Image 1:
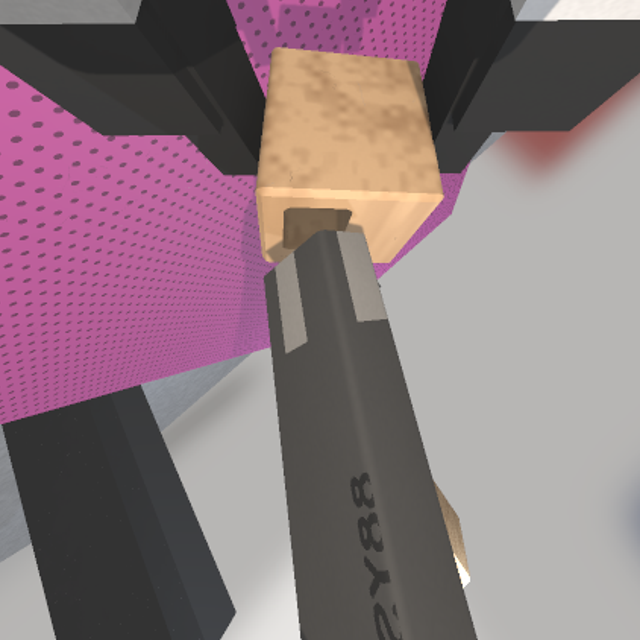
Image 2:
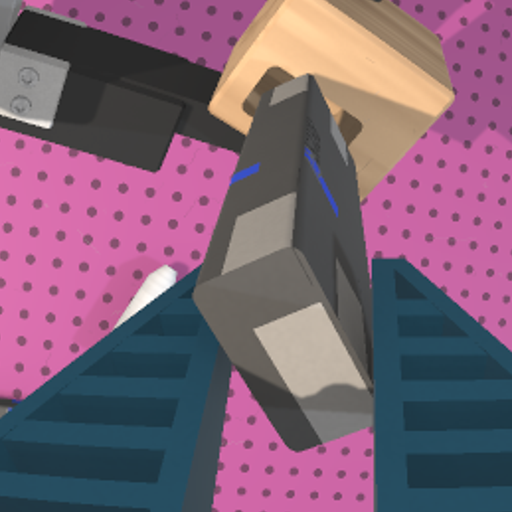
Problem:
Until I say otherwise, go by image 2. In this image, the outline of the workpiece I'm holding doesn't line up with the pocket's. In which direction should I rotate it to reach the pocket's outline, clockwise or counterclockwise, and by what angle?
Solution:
Counterclockwise, 29.2°.

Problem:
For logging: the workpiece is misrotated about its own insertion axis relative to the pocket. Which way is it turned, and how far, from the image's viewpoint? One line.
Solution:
clockwise 29.2 degrees

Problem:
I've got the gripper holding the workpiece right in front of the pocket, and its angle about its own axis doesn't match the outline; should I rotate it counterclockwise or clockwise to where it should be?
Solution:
Rotate it 29.2° counterclockwise.

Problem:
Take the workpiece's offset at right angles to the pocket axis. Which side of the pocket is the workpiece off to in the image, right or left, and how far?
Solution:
Right, 1.8 mm

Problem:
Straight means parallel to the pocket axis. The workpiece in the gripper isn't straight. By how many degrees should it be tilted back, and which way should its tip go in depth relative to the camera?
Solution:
12.0°, tip toward the camera

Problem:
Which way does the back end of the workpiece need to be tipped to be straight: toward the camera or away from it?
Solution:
The back end needs to be tipped away from the camera.

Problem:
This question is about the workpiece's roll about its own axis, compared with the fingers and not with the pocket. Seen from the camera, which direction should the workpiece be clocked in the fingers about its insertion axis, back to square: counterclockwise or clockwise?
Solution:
clockwise

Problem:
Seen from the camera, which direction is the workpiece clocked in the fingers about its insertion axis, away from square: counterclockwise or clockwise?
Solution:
counterclockwise

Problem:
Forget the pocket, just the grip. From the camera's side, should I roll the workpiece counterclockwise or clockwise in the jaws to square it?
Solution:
clockwise

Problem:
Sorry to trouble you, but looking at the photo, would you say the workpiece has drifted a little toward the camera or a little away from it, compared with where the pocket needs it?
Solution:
away

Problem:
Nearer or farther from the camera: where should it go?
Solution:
nearer
